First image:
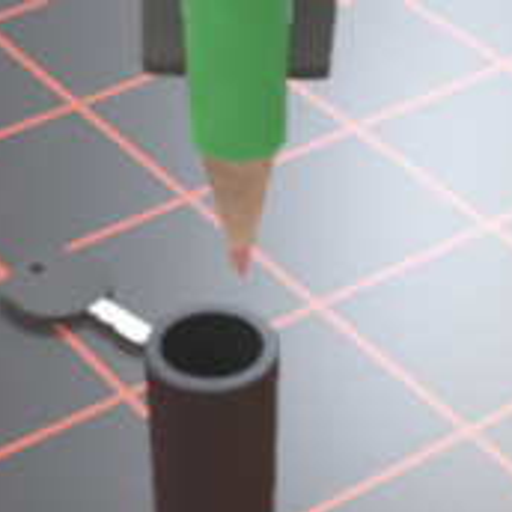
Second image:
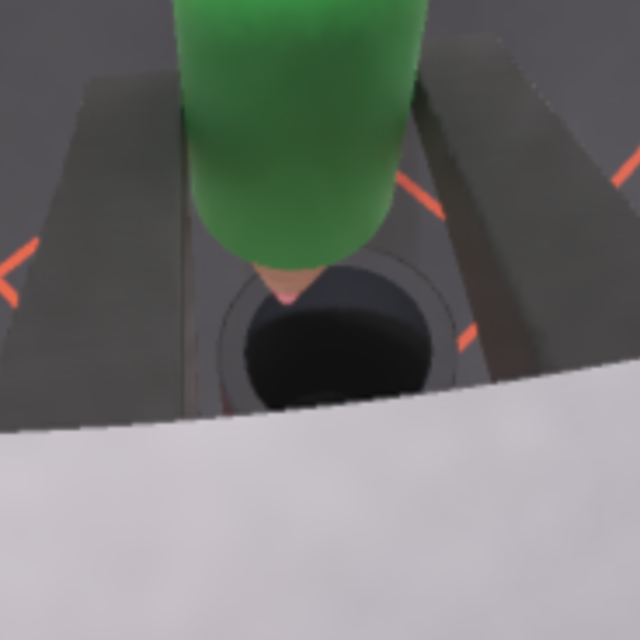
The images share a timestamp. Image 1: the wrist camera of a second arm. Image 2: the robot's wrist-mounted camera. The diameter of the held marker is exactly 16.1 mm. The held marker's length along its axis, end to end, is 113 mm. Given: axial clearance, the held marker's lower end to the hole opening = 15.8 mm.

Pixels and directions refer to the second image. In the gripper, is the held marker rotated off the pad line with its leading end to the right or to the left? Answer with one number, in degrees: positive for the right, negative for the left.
-2
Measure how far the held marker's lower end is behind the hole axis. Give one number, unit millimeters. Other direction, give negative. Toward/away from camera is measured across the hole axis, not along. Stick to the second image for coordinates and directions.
-0.6
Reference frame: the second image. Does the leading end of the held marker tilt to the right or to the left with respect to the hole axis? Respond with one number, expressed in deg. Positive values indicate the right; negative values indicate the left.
-1
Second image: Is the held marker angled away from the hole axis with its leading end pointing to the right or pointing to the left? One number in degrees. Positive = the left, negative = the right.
1
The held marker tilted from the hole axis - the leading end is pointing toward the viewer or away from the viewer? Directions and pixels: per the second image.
Away
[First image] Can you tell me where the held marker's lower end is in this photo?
(240, 274)
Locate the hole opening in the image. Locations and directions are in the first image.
(211, 344)
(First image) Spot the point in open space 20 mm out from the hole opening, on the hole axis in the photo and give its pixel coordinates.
(209, 252)
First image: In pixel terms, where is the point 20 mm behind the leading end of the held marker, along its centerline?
(238, 169)
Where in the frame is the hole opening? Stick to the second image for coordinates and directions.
(338, 350)
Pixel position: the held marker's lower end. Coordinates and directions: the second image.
(287, 295)
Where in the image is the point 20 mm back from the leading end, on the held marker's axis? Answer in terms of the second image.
(291, 208)
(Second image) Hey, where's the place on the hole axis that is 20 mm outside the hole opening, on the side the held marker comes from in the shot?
(345, 273)
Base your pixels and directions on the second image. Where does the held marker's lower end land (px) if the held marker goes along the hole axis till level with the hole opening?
(287, 353)
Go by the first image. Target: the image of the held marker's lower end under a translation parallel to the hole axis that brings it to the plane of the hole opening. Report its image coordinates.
(240, 346)
